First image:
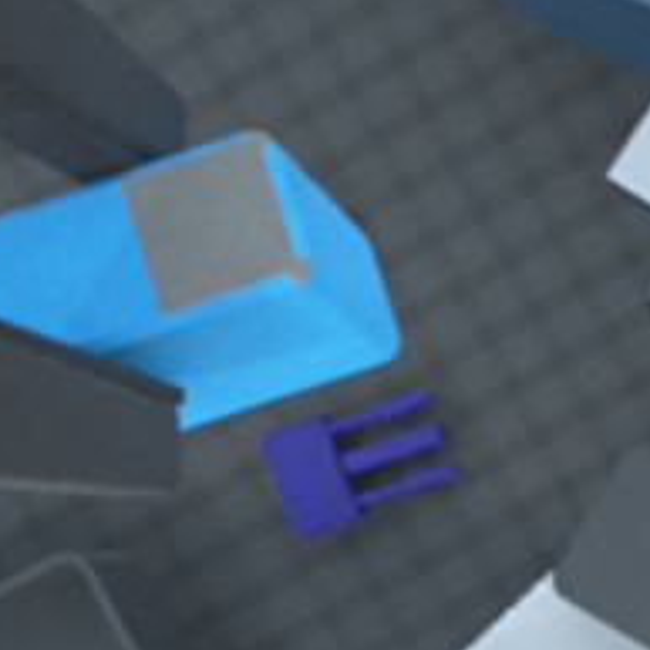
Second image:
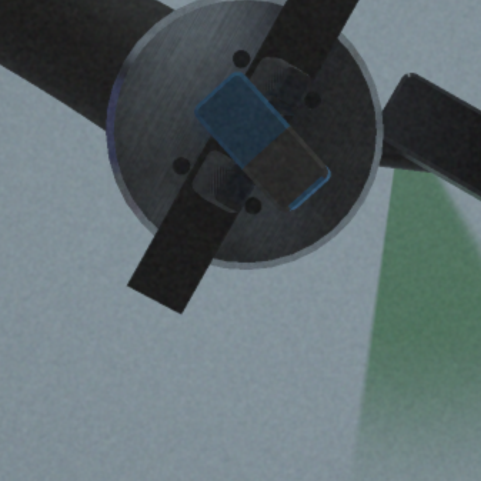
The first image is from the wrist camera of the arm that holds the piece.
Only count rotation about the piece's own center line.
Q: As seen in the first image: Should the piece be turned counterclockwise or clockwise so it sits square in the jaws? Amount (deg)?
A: 19° clockwise
